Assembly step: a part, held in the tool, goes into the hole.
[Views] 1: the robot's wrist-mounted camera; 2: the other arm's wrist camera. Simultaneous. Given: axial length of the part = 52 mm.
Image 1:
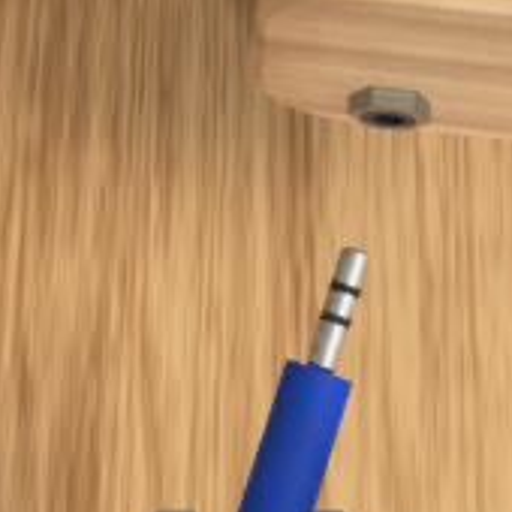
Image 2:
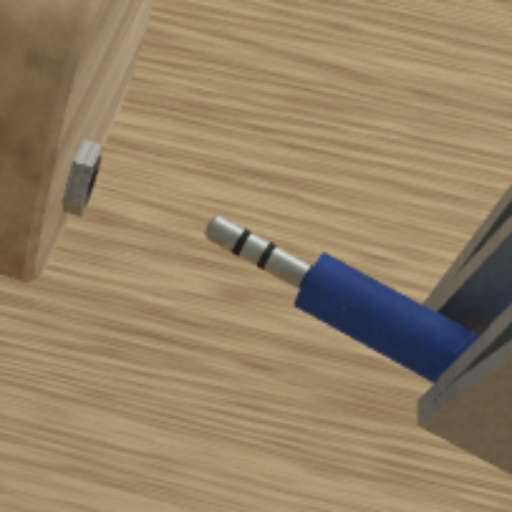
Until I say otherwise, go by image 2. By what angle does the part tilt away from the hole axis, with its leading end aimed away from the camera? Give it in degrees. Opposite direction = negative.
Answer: 6
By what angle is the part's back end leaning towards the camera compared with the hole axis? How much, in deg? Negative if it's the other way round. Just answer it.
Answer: 6
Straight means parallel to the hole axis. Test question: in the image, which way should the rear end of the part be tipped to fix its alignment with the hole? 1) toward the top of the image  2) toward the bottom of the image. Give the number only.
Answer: 1
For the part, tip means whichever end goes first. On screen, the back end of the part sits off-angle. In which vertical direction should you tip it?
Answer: Up
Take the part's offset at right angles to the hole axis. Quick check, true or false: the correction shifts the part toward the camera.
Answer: False
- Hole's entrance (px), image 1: x=388, y=119
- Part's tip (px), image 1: x=357, y=250
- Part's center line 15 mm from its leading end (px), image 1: x=316, y=379
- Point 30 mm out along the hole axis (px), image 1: x=366, y=380
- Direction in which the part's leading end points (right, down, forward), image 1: [0.33, -0.91, 0.25]
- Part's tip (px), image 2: x=209, y=224
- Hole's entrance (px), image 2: x=92, y=181
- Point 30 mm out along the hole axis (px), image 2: x=319, y=251
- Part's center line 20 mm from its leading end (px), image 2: x=352, y=302
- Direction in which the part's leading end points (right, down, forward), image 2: [-0.84, -0.48, 0.25]
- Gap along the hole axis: 16.0 mm
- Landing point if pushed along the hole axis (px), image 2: x=88, y=187
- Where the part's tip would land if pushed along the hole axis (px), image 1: x=369, y=115
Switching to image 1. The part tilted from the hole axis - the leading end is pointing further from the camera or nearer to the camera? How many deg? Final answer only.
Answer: 4 degrees nearer
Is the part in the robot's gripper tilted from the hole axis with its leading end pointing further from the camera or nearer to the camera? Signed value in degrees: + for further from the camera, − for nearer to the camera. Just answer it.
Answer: -4
